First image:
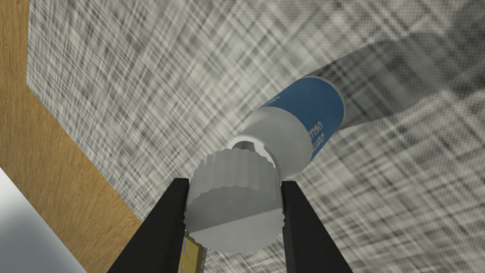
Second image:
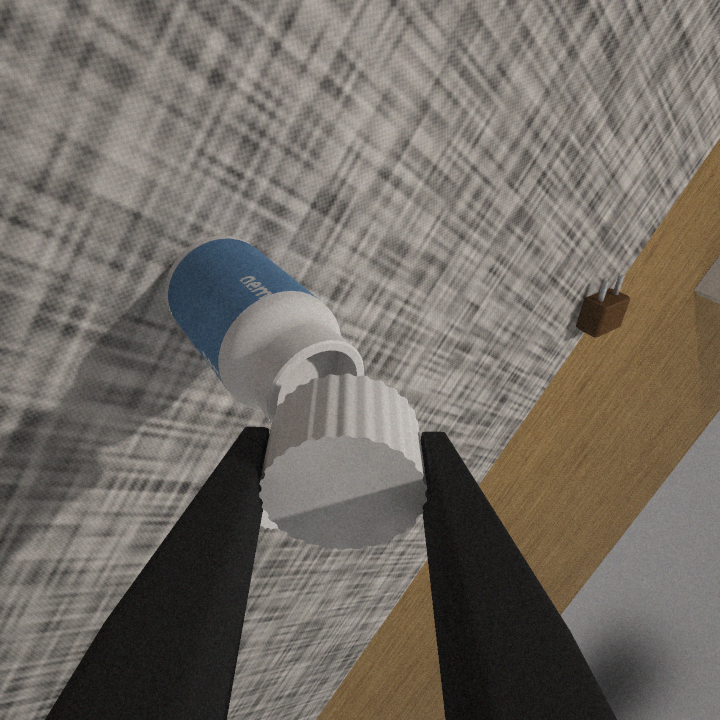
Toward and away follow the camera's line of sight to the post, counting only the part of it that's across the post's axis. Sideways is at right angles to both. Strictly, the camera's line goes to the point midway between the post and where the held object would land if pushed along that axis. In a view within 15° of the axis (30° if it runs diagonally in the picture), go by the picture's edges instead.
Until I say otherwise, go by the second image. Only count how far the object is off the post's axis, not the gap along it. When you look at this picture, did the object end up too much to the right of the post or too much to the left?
left
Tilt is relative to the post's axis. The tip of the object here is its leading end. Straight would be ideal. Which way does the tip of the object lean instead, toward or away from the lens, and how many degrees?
Away from the lens, 20°
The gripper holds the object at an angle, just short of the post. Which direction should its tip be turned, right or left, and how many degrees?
Left, 28 degrees
